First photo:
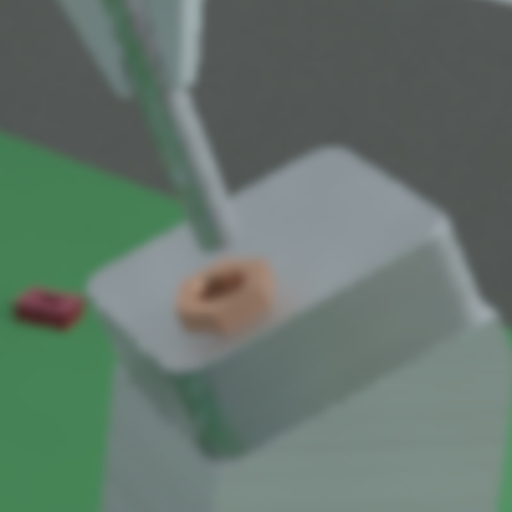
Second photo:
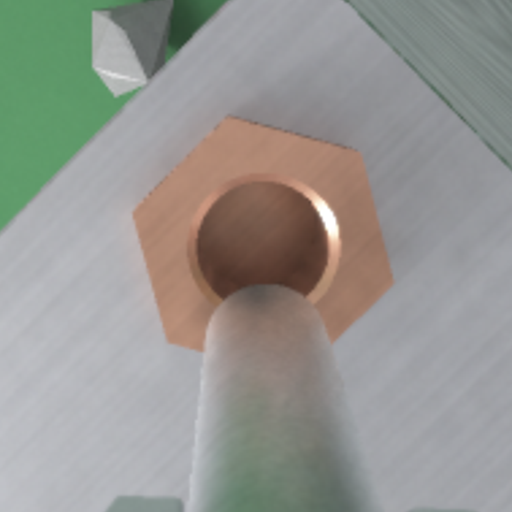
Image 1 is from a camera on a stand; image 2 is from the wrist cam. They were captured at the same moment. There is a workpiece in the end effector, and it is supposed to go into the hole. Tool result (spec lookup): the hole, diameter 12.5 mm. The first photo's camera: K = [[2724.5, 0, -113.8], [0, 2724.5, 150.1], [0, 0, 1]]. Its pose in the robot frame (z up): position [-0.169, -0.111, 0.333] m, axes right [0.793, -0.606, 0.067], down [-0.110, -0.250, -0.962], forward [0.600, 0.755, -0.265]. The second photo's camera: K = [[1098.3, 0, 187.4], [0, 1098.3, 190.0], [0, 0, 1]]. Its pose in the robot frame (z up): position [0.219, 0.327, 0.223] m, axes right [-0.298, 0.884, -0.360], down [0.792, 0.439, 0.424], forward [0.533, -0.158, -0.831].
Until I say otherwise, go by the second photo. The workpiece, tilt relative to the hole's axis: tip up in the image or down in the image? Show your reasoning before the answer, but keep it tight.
Tip at (266, 343)
30 mm back along its center line: (280, 478)
If it were straight, that would be at (293, 460)
The difference has a component of 18.4 px down in the image
At about 16.21 px/mm, that's 18.4 / 16.21 = 1.1 mm
Its tail end leans asin(1.1 / 30) = 2° that way, so its tip points up in the image
=> Up

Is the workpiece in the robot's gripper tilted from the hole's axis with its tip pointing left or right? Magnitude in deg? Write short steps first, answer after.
Tip at (266, 343)
30 mm back along its center line: (280, 478)
If it were straight, that would be at (293, 460)
The difference has a component of 12.4 px left
At about 16.7 px/mm, that's 12.4 / 16.7 = 0.7 mm
Its tail end leans asin(0.7 / 30) = 1° that way, so its tip points right
=> Right, 1 deg

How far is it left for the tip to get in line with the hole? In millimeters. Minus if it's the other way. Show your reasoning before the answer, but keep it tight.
Tip at (266, 343), hole at (263, 248)
Gap along the axis ≈ 7.5 mm
Pushed straight in, it lands at (262, 325)
Its miss has a component of 0.9 px left
Scale that way ≈ 10.7 px/mm
Offset = 0.9 / 10.7 = 0.1 mm
=> -0.1

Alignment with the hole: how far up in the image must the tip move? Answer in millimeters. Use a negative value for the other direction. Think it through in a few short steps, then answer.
Tip at (266, 343), hole at (263, 248)
Gap along the axis ≈ 7.5 mm
Pushed straight in, it lands at (262, 325)
Its miss has a component of 76.5 px down in the image
Scale that way ≈ 10.55 px/mm
Offset = 76.5 / 10.55 = 7.3 mm
=> 7.3
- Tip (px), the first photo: (219, 241)
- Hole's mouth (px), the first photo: (220, 284)
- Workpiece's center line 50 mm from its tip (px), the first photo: (147, 57)
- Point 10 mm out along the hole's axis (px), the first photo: (204, 249)
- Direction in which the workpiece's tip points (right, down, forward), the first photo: [0.37, 0.86, 0.35]
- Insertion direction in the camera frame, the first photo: [0.41, 0.84, 0.36]
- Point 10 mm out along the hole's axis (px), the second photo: (269, 266)
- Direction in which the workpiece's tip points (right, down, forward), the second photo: [0.04, -0.13, 0.99]
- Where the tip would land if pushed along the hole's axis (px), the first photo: (230, 267)

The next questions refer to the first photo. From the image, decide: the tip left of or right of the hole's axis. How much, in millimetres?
Right, 4.0 mm

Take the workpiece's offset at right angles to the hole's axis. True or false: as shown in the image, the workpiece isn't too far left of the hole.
True
